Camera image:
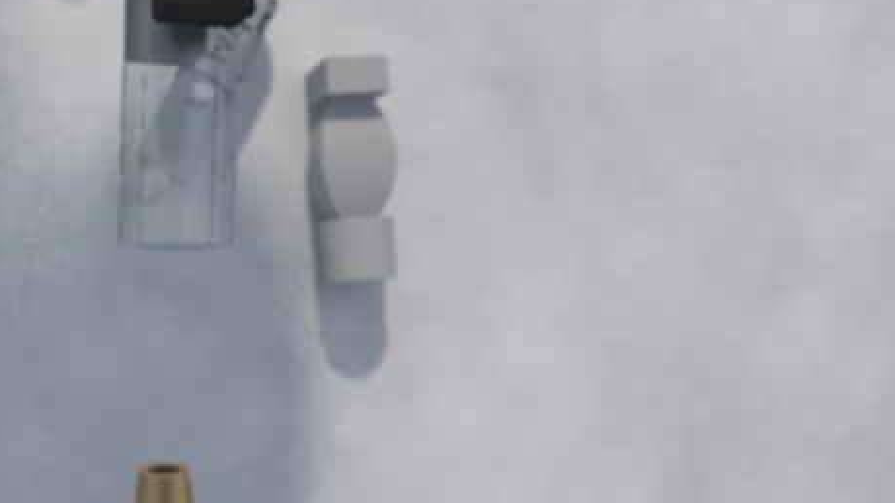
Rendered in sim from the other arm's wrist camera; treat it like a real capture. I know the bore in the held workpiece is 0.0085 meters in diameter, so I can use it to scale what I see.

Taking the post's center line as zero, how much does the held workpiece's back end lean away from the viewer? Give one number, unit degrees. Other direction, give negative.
4.4
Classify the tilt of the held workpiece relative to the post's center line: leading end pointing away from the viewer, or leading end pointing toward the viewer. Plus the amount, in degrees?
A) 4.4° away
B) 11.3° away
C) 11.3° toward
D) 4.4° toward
D
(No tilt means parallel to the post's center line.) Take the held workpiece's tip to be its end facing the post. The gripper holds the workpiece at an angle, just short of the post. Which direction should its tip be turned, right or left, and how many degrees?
Right, 2.5 degrees
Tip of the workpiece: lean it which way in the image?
Right
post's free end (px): (164, 469)
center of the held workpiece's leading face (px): (175, 248)
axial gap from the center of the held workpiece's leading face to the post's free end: 27 mm
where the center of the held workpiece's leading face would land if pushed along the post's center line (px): (178, 470)
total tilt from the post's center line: 5.1°
